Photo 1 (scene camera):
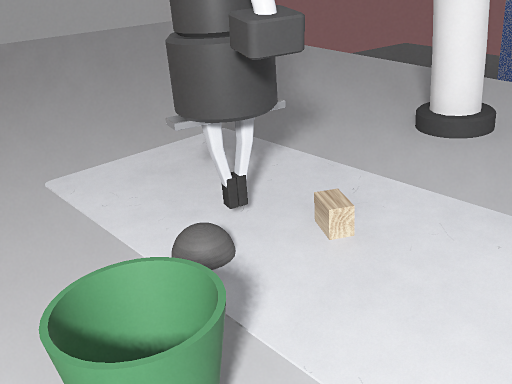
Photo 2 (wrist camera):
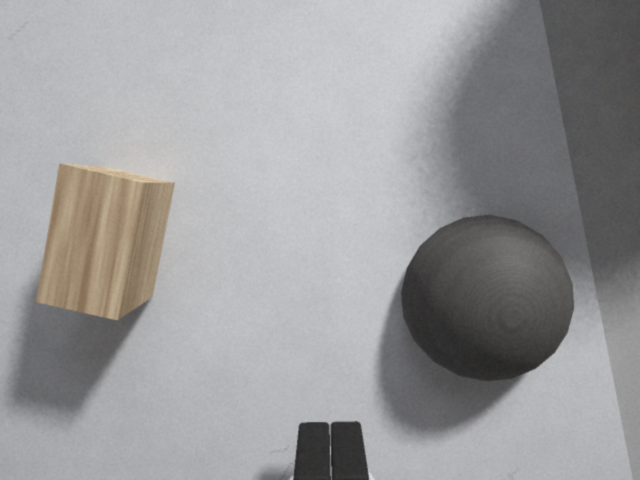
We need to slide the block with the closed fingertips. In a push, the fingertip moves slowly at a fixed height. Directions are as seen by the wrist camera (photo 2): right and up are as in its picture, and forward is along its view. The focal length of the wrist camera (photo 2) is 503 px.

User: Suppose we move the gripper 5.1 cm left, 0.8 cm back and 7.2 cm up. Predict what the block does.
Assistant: It slides, and turns counterclockwise by about 30° (seen from above).
